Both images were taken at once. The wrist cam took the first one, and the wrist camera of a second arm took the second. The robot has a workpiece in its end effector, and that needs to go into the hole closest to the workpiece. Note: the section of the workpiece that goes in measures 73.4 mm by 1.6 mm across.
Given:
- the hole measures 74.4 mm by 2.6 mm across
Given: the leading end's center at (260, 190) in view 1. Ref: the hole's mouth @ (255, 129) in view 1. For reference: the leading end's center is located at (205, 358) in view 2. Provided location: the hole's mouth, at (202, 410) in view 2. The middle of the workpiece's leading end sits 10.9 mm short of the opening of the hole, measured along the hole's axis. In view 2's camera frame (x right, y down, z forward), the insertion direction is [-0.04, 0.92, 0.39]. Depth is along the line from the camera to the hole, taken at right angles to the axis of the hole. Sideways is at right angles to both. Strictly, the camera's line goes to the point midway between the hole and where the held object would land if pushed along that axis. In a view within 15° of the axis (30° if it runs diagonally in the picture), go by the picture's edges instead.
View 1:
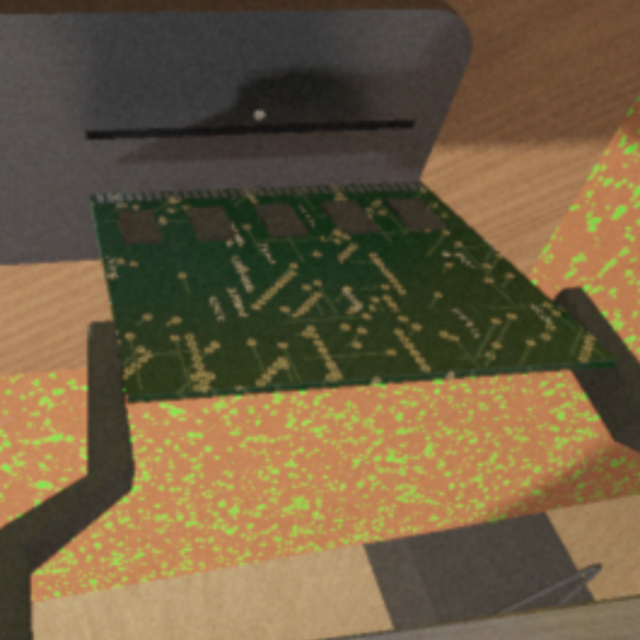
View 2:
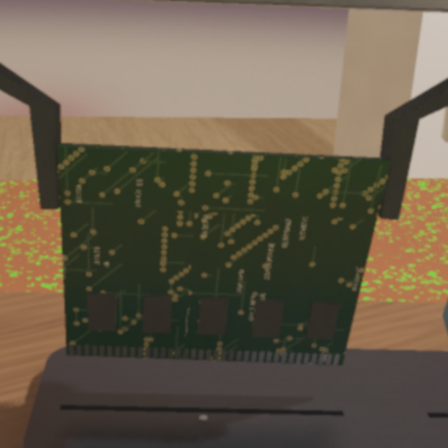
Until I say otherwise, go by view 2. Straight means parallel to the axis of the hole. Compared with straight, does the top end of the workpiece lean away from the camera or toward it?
toward
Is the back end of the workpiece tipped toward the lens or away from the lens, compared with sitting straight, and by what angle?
Toward the lens, 15°
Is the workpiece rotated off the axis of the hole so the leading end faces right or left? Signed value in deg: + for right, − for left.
-2
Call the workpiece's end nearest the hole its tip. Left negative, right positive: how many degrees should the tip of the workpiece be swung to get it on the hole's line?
2°
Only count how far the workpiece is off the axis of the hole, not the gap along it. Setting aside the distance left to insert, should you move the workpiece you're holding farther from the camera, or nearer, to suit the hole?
Nearer
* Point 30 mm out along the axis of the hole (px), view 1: (297, 224)
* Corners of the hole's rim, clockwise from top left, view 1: (89, 130), (413, 119), (410, 128), (89, 140)
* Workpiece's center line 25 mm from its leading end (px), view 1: (298, 250)
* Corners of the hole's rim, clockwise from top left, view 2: (63, 404), (340, 410), (342, 415), (62, 409)
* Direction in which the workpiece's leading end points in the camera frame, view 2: [-0.06, 0.79, 0.61]
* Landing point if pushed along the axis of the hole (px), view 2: (203, 394)
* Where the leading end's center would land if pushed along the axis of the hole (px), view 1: (247, 158)
